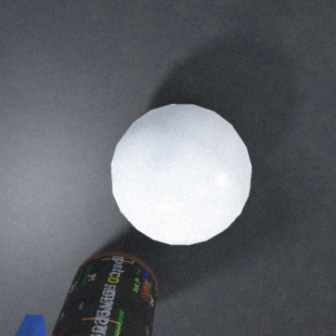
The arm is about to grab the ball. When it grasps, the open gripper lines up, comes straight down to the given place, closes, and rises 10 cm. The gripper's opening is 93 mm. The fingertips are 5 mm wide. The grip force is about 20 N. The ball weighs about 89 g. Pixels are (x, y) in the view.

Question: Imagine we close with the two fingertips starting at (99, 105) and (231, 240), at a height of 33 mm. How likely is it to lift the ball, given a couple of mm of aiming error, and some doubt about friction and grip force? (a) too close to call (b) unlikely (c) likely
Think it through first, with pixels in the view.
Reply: Way in: clear.
The fingers overlap it by 32 mm from their tips.
Width at the pads: 65 mm
Once gripped, the pads press on it about 10° from head-on.
Weight: about 89 g
Center of mass: (181, 174), 6 mm horizontally from the middle of where it's gripped
The pads can hold that.
Answer: c
